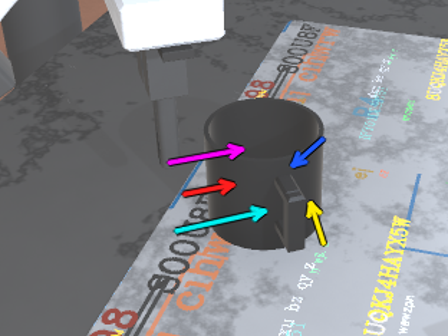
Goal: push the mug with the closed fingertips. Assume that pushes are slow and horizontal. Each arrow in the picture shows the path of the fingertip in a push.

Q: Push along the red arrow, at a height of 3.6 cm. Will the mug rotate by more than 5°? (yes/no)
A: no
